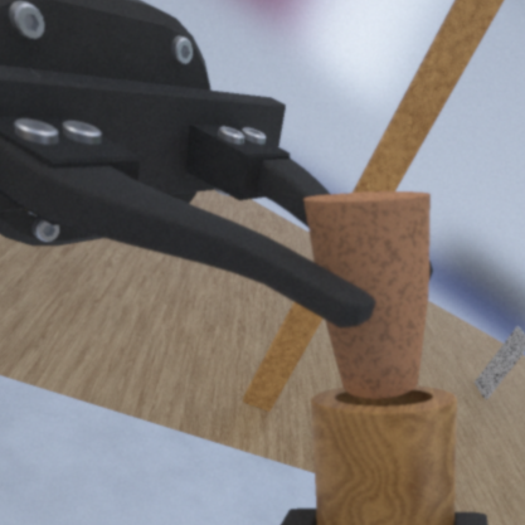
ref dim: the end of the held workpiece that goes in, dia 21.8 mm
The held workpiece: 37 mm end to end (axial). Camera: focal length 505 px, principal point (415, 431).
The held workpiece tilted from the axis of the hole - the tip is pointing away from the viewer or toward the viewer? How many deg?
Away, 14°
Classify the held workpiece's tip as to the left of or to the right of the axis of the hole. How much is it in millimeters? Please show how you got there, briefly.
Tip at (380, 382), hole at (384, 396)
Gap along the axis ≈ 3.5 mm
Pushed straight in, it lands at (380, 398)
Its miss has a component of 3.4 px to the left
Scale that way ≈ 4.49 px/mm
Offset = 3.4 / 4.49 = 0.8 mm
Answer: Left, 0.8 mm
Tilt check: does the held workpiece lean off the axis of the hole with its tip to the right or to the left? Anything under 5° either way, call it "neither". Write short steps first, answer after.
Tip at (380, 382)
30 mm back along its center line: (370, 236)
If it were straight, that would be at (377, 236)
The difference has a component of 7.1 px to the left
At about 5.09 px/mm, that's 7.1 / 5.09 = 1.4 mm
Its rear end leans asin(1.4 / 30) = 3° that way, so its tip points to the right
Answer: neither
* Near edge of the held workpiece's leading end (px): (381, 398)
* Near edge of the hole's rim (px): (384, 406)
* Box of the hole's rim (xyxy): [334, 387, 433, 406]
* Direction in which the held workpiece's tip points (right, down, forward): [0.03, 0.87, 0.48]
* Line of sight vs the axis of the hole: 79°
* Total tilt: 14°
